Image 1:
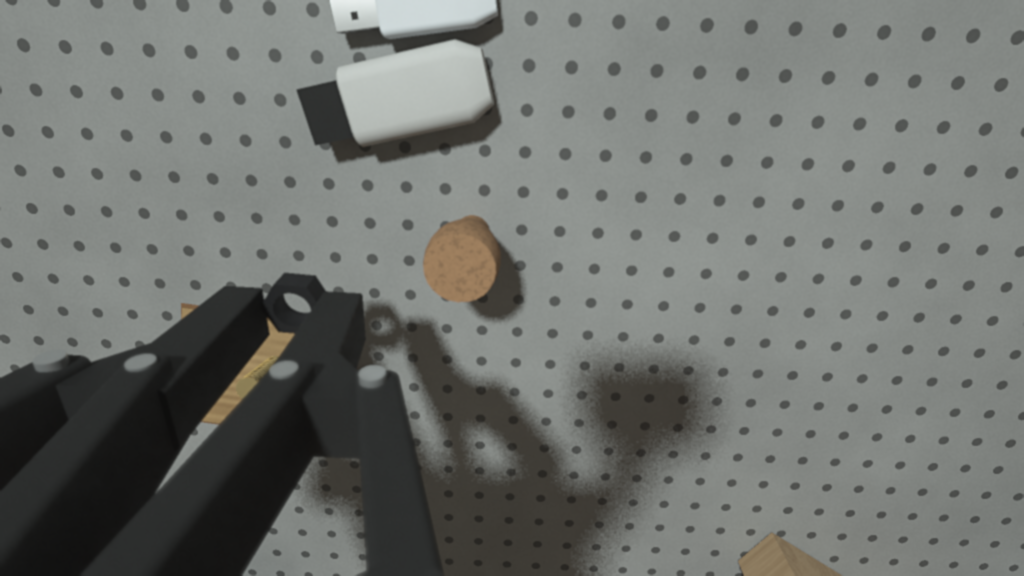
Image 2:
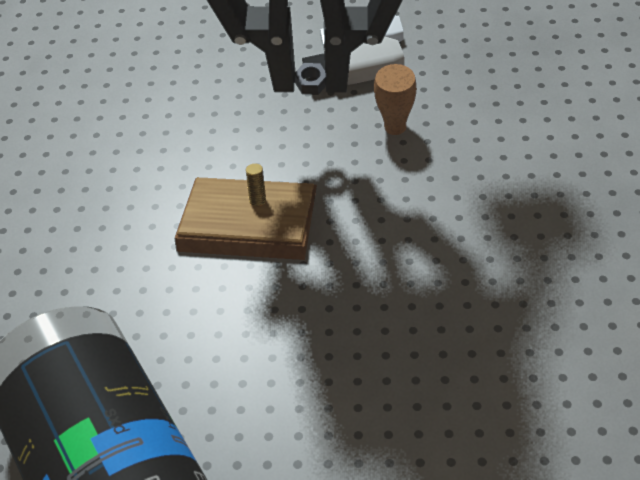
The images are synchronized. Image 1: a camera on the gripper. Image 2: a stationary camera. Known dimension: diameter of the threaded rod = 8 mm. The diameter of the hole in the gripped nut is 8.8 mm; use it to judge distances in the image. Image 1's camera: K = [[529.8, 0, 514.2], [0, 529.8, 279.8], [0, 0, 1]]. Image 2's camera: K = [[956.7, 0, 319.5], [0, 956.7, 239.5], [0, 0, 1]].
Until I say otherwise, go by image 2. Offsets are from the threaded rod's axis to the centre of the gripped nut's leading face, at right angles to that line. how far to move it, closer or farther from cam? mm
closer, 31.4 mm

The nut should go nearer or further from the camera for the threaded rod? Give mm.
Nearer, 31.4 mm.

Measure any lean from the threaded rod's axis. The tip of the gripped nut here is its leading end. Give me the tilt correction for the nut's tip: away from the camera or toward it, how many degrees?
Toward the camera, 14°

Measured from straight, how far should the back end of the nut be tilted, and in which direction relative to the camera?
14°, away from the camera
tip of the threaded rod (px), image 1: [248, 389]
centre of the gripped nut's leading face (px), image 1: [302, 296]
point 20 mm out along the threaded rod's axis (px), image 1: [210, 420]
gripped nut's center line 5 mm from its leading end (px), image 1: [294, 306]
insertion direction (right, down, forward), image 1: [0.00, -0.20, 0.98]
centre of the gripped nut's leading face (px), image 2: [311, 84]
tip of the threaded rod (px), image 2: [254, 168]
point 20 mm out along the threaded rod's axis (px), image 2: [250, 132]
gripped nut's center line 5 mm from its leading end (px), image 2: [310, 76]
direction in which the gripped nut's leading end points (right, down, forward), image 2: [0.03, 0.53, 0.85]
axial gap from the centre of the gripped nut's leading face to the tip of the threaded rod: 20.5 mm
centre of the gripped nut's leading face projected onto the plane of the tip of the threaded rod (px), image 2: [313, 121]
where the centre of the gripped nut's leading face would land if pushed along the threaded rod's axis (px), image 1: [330, 280]
